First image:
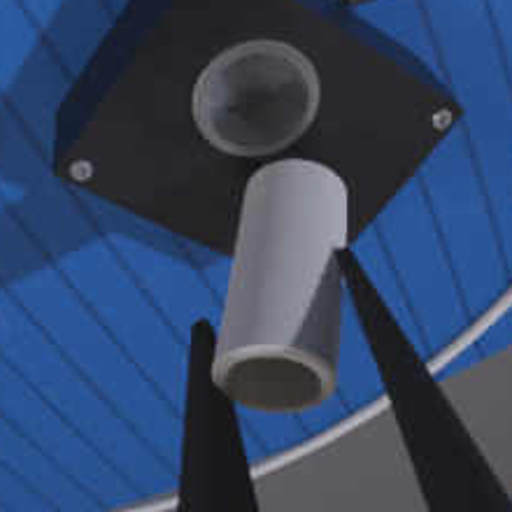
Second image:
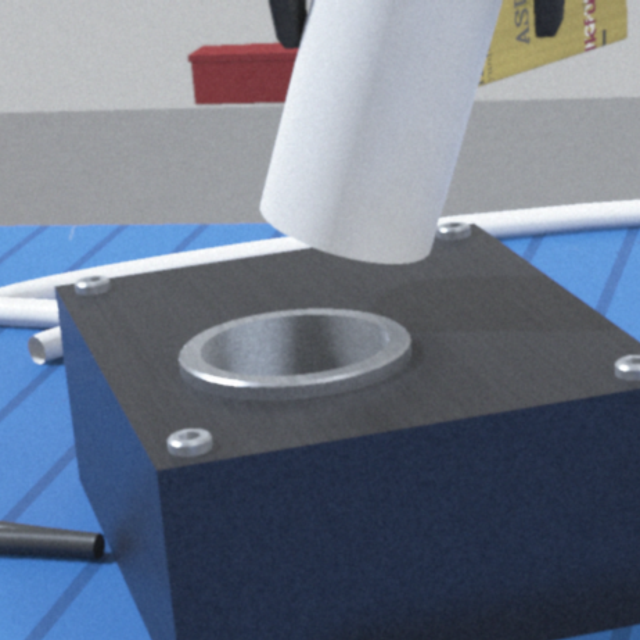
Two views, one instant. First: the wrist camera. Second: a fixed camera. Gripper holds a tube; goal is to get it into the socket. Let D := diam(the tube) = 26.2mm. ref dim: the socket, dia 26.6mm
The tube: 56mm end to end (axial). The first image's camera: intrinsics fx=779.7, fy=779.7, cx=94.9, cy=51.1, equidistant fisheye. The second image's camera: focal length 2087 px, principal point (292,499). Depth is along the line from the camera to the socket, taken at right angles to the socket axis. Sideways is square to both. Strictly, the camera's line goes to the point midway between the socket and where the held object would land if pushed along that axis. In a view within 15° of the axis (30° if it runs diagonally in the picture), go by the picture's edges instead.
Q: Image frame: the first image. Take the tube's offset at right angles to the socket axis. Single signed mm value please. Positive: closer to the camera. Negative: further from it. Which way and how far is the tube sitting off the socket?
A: -25.0

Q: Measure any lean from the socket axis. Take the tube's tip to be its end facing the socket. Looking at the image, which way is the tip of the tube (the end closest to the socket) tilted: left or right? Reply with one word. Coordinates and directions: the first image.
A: right

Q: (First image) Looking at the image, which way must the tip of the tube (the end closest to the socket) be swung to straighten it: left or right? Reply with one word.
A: left

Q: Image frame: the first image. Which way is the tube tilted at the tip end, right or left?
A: Right

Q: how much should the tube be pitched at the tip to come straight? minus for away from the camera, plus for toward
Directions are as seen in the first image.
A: -2°
